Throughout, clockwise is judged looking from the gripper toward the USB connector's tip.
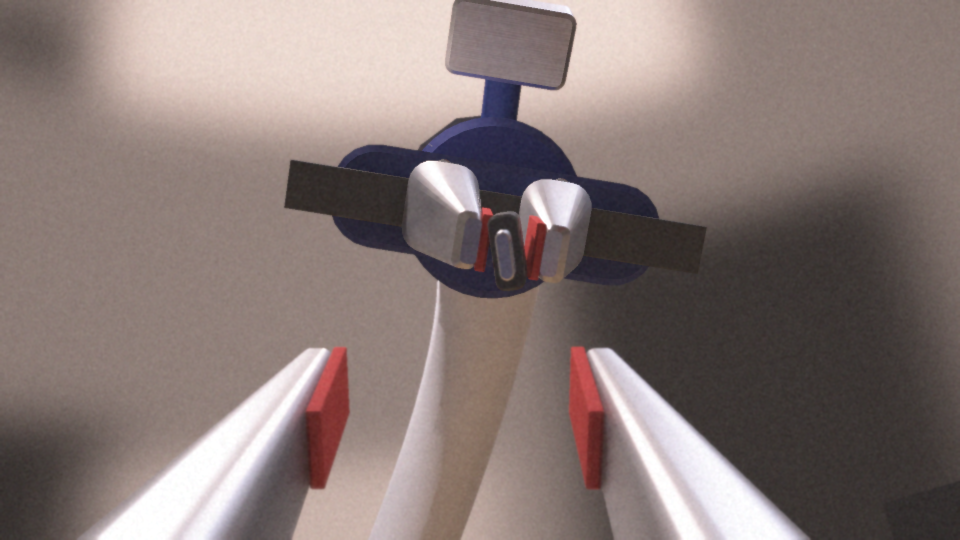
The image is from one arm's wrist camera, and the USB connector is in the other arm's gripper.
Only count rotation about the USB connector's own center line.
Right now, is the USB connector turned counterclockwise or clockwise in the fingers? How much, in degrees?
Clockwise, 17 degrees
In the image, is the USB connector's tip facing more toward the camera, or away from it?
Toward
